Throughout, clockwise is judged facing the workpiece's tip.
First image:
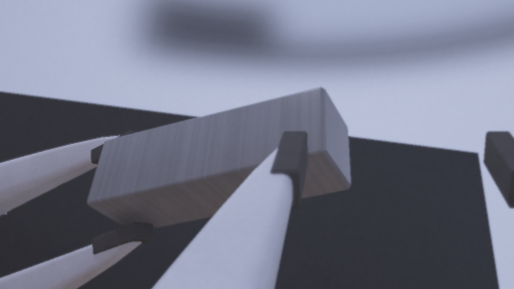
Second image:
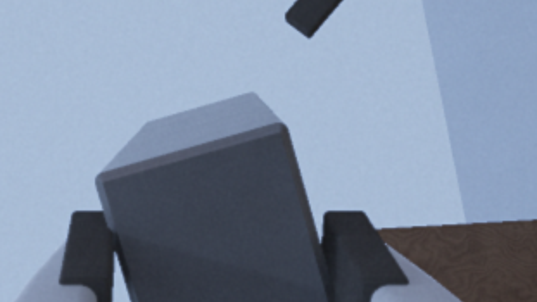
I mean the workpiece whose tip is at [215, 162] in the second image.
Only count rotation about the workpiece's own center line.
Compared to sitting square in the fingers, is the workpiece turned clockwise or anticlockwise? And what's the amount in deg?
16 degrees clockwise
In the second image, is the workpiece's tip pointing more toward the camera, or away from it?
Away
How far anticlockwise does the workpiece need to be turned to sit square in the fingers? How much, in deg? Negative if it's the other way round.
16
